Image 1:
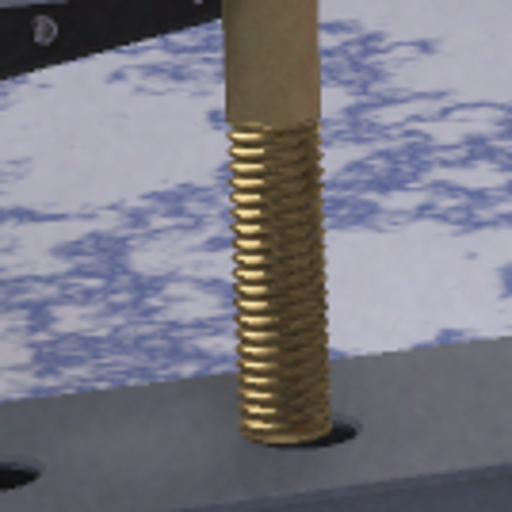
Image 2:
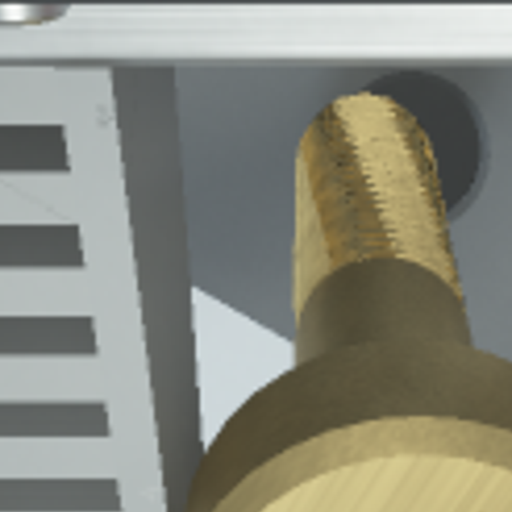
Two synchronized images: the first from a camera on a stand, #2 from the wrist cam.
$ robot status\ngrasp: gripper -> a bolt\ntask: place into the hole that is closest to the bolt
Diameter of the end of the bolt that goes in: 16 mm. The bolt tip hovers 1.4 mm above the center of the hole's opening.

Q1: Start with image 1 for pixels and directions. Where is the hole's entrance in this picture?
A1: (307,430)

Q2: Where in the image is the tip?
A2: (285,432)

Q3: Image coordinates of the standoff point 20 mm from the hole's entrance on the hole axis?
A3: (299,316)

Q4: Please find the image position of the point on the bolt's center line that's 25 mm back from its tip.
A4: (280,286)

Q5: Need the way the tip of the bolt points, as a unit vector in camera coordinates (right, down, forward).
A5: [0.03, 0.96, 0.26]

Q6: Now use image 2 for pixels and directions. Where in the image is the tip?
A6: (364,163)

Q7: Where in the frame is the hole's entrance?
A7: (411,155)

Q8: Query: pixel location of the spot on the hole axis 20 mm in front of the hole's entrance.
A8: (411,211)

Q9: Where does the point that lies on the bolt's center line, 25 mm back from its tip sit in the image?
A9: (371,235)

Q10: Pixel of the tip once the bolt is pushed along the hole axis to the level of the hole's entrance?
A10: (364,160)

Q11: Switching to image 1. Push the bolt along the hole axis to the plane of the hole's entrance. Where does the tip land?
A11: (286,440)

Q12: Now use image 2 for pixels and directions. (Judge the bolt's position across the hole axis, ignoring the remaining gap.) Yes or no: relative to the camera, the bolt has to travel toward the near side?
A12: Yes

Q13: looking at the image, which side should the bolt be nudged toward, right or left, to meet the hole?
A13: right

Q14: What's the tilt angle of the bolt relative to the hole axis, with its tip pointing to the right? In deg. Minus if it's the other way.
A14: -3.0

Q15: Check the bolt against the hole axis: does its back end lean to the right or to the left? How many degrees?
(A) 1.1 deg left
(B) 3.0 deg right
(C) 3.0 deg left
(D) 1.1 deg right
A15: B

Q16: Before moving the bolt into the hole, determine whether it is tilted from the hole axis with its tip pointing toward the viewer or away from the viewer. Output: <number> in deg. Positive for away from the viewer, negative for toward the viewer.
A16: 0.4
